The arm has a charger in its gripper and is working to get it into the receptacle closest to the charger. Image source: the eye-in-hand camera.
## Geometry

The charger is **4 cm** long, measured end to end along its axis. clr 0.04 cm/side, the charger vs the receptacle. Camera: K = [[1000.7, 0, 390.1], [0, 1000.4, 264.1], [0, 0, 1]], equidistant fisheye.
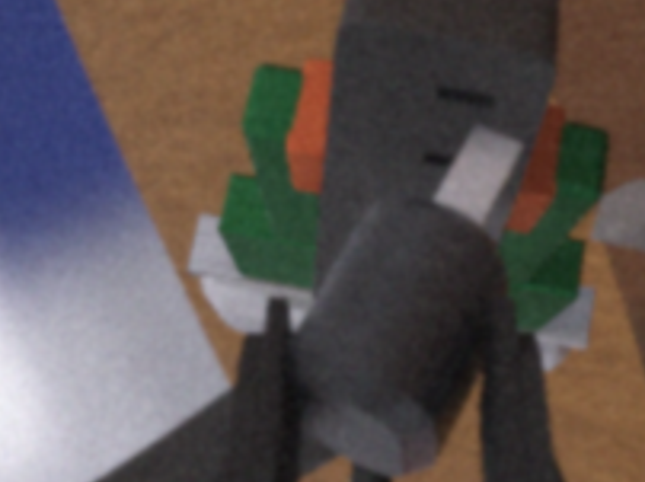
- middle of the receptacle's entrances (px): [458, 131]
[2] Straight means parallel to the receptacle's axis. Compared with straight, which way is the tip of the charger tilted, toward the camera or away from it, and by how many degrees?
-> Toward the camera, 9°
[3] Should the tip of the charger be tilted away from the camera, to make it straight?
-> Yes
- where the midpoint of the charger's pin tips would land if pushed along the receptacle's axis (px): [499, 150]
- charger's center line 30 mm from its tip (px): [391, 361]
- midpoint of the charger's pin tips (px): [498, 163]
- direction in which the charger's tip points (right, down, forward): [0.46, -0.81, 0.38]
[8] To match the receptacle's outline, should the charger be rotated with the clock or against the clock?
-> with
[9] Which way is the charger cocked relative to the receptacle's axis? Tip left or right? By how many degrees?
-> right, 18°
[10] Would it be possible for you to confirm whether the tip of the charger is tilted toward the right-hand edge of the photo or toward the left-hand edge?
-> It is tilted toward the right-hand edge.
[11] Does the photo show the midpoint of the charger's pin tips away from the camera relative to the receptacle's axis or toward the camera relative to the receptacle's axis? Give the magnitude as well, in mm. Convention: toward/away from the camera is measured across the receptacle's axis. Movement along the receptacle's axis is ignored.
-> away, 3 mm
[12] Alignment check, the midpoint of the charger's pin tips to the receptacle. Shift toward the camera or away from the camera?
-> toward
